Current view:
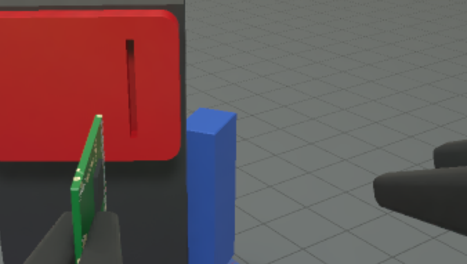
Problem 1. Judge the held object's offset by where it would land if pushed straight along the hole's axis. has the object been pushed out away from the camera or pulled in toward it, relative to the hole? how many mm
pulled in toward the camera, 1.1 mm
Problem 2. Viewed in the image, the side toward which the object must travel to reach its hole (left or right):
Right
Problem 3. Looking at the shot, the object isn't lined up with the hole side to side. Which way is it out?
Left
